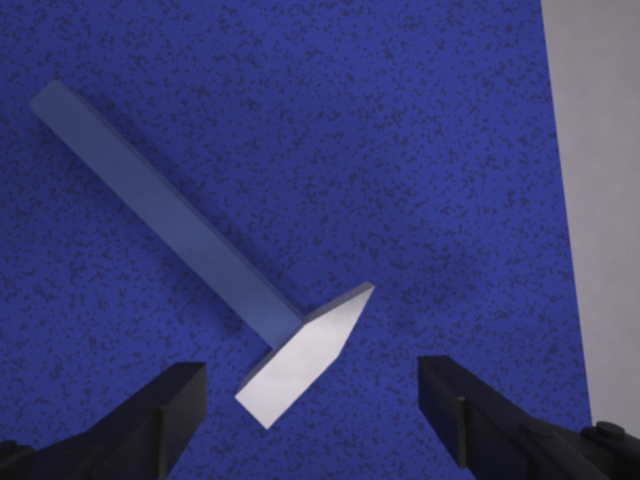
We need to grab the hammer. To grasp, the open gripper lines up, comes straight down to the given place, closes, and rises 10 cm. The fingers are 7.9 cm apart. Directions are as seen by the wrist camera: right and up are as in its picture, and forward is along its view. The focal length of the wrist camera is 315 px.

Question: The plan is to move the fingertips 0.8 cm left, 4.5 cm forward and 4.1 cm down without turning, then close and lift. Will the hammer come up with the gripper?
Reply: No.
